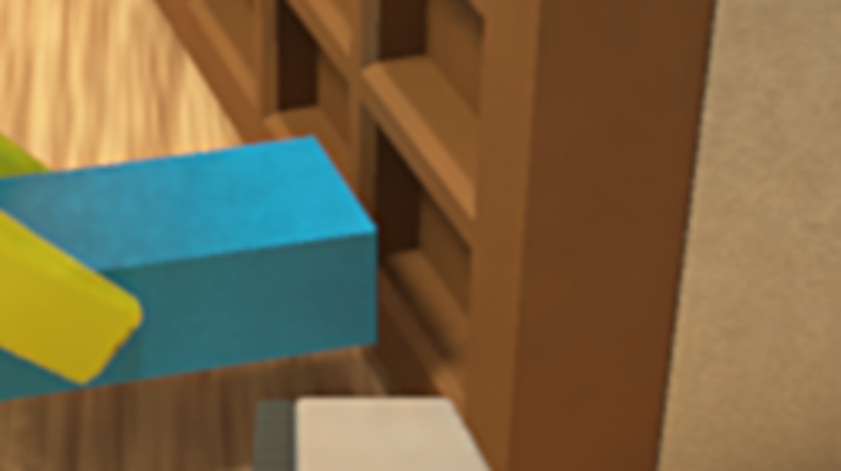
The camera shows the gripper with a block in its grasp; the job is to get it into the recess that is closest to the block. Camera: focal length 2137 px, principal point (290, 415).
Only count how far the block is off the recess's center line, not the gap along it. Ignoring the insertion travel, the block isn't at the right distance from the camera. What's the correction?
Bring it closer to the camera.
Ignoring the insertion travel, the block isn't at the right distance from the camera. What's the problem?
It's too far from the camera.
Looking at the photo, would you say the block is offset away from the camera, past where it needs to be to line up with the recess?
Yes
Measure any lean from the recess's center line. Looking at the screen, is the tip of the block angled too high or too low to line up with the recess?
Too low
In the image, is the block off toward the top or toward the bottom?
Top
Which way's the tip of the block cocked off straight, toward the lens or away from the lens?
Toward
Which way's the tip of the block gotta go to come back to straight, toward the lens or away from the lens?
Away
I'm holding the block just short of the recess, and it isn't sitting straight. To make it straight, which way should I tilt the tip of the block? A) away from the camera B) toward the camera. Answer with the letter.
A
